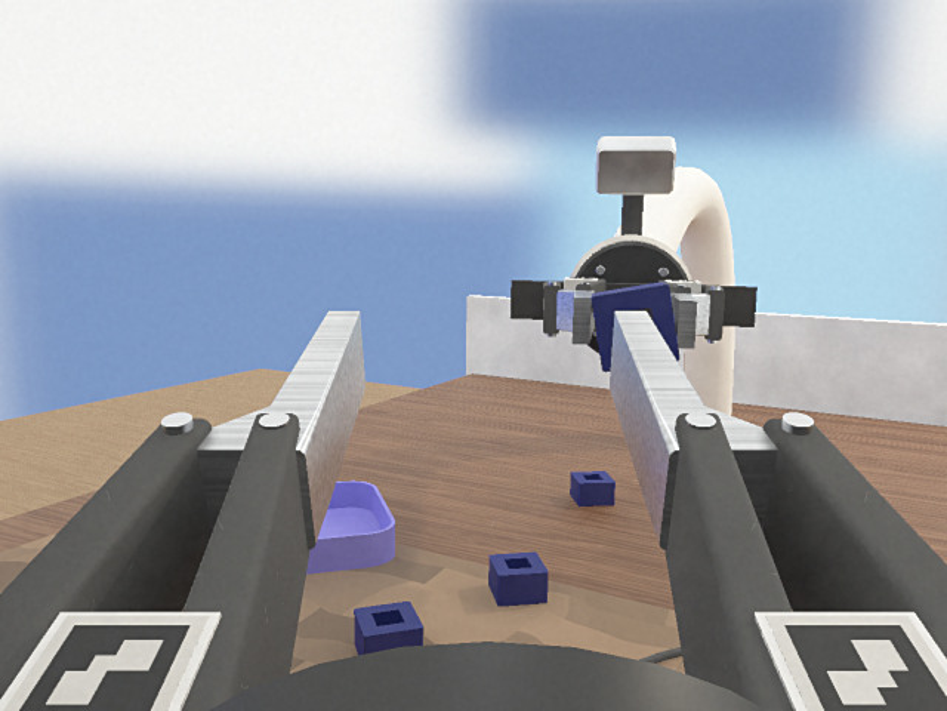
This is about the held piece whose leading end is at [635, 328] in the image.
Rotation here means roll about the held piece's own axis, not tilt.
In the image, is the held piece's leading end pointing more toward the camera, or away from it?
Toward
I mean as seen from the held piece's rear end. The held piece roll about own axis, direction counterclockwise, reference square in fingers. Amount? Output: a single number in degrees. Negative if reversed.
-11.0
